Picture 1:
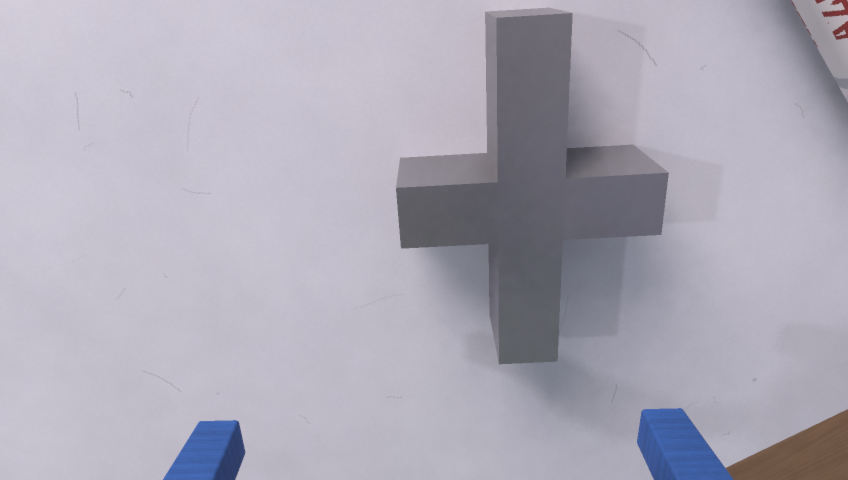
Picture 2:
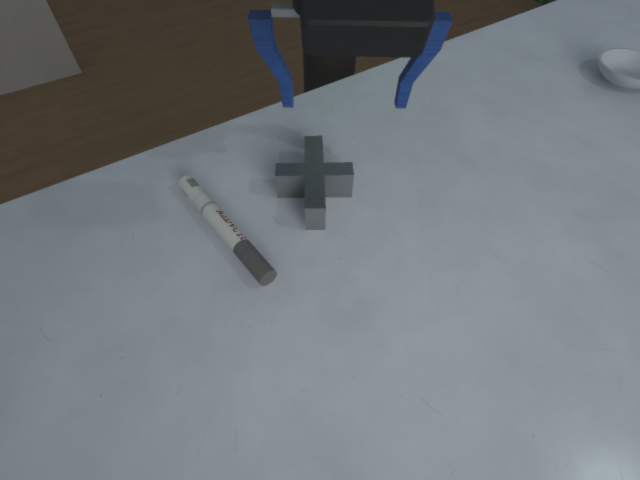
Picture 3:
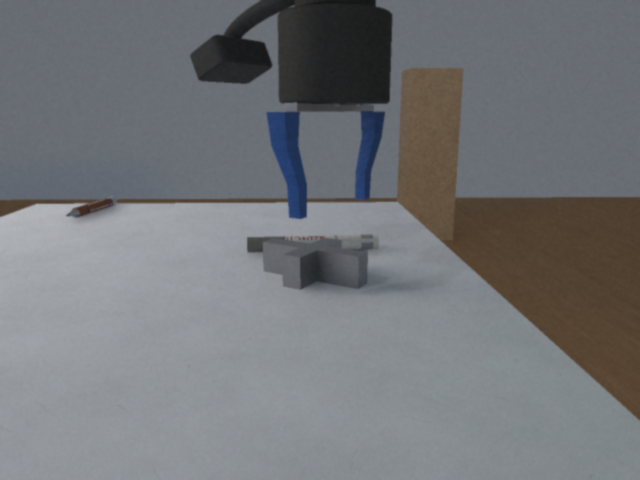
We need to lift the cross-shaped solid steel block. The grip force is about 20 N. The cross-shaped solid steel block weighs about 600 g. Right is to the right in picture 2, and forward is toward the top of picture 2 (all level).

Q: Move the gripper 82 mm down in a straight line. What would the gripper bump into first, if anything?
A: The table
